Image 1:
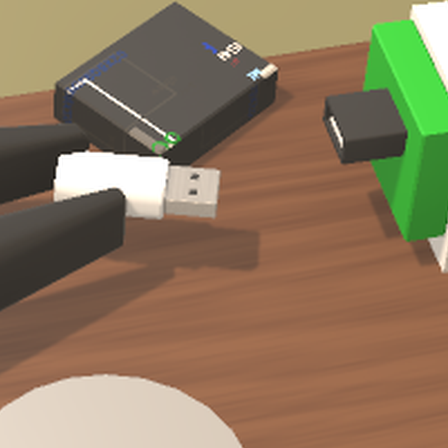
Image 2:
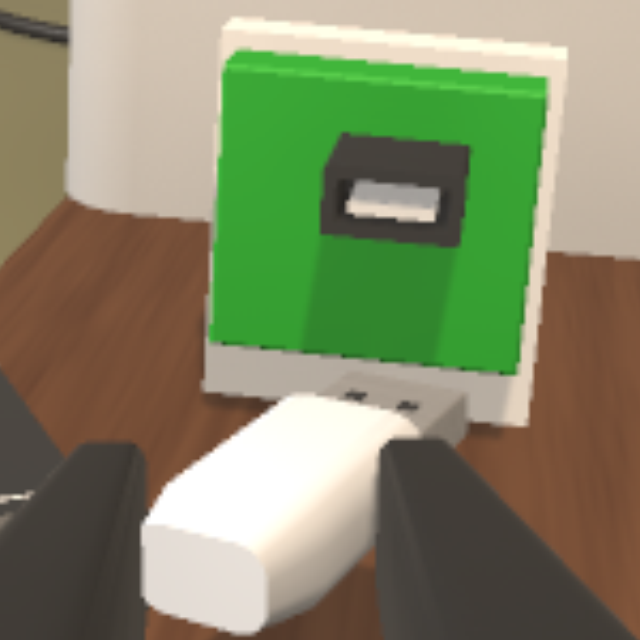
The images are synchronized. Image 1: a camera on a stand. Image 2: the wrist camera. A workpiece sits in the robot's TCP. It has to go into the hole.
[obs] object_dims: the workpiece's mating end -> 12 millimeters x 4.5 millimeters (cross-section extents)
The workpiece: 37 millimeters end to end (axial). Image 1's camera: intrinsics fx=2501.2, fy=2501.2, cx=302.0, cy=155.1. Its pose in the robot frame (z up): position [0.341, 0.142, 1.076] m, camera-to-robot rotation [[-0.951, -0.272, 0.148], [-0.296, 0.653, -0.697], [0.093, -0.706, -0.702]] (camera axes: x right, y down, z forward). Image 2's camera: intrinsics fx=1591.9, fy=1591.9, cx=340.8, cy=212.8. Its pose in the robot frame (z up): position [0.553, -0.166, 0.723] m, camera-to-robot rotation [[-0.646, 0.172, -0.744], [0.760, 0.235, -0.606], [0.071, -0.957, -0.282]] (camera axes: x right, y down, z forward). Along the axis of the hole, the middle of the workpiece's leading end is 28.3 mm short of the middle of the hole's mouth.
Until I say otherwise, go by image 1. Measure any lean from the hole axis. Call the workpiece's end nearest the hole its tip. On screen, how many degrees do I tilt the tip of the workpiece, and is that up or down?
14°, up
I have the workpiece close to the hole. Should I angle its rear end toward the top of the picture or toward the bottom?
Bottom
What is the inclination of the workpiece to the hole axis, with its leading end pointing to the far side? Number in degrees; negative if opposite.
-15
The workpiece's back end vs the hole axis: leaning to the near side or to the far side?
Far side
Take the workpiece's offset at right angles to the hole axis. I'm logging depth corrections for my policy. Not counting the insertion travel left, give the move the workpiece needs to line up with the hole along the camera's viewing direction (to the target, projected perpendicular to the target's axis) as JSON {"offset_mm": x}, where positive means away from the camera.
{"offset_mm": -5}
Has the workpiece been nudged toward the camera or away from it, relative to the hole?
Away from it
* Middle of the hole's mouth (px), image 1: [334, 130]
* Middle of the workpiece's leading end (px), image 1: [218, 193]
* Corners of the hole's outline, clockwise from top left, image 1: [327, 104], [343, 141], [340, 156], [325, 119]
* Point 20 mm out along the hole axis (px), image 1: [250, 142]
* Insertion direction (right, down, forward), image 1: [0.95, -0.14, 0.27]
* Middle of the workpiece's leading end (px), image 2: [407, 402]
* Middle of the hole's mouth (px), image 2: [391, 206]
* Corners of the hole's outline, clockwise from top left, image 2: [336, 178], [451, 190], [447, 233], [333, 222]
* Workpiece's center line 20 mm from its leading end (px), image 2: [307, 486]
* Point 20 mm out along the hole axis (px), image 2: [375, 262]
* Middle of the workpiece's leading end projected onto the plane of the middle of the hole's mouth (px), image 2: [426, 302]
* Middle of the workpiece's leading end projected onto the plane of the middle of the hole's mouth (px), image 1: [335, 176]
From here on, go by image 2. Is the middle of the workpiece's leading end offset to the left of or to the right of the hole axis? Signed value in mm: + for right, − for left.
+6
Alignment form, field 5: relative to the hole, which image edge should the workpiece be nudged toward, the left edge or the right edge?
Left edge
